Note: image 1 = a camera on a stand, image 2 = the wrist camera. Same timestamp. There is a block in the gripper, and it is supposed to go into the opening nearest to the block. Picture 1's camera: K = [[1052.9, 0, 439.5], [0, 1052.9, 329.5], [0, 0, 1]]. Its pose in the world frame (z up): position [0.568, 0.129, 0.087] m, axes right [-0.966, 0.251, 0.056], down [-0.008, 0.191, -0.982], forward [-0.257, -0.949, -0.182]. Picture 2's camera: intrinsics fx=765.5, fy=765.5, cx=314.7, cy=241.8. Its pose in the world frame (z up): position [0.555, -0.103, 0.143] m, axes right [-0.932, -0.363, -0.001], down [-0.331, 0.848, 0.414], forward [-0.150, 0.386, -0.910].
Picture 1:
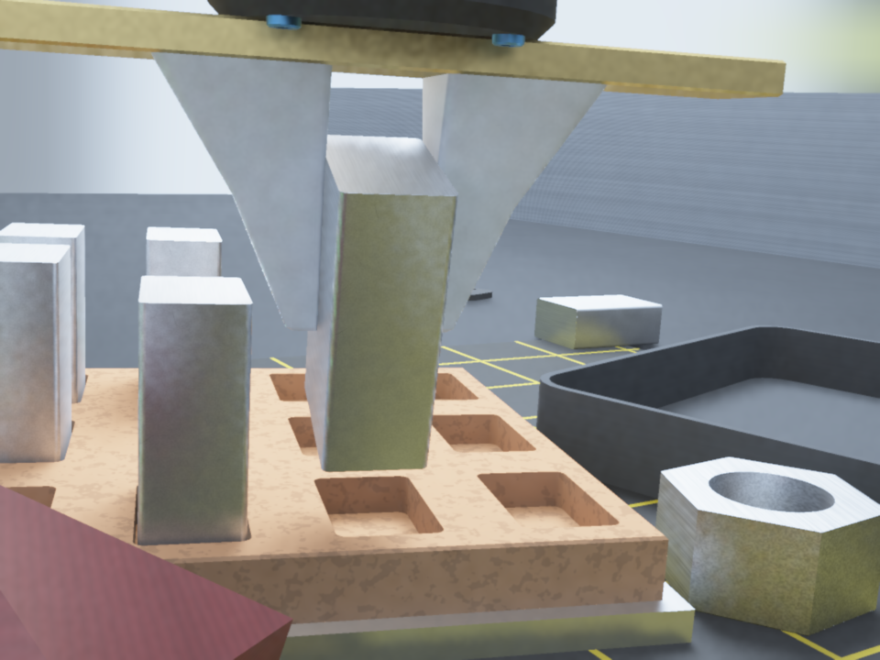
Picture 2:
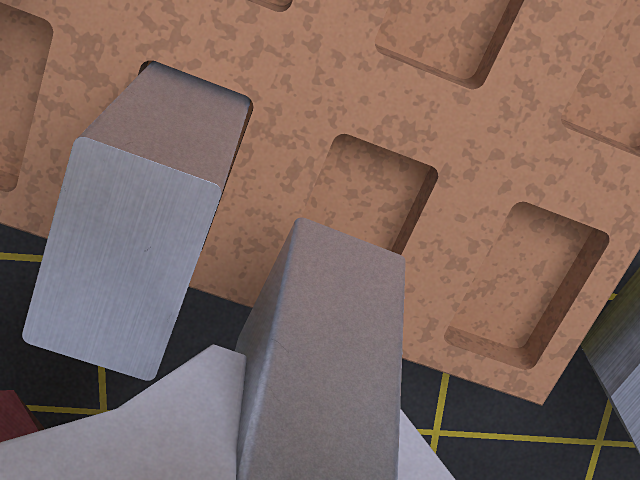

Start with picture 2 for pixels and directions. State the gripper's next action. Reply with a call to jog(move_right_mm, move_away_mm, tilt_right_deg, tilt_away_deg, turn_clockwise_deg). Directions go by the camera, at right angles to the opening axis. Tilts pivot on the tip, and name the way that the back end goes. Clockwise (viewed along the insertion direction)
jog(7.1, -4.6, 7, -14, -1)

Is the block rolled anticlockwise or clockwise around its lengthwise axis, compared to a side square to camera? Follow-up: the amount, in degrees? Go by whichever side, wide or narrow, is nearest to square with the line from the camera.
clockwise, 14.7°
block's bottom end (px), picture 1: x=362, y=424
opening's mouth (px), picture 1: x=375, y=503
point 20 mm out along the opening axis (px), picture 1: x=380, y=400
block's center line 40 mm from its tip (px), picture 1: x=380, y=210
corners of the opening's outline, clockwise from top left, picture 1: x=312, y=478, x=407, y=475, x=446, y=532, x=337, y=537
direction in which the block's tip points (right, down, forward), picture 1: [-0.10, 0.90, 0.43]
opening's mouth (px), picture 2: x=355, y=229
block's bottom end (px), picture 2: x=316, y=302
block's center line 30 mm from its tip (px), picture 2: x=290, y=460
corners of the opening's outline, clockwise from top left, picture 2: x=337, y=130, x=442, y=170, x=371, y=317, x=273, y=284
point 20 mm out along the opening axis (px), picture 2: x=361, y=281
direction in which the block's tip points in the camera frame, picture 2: [0.11, -0.62, 0.78]
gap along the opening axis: 17.6 mm
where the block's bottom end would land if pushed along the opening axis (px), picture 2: x=316, y=254
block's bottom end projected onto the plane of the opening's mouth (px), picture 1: x=358, y=518
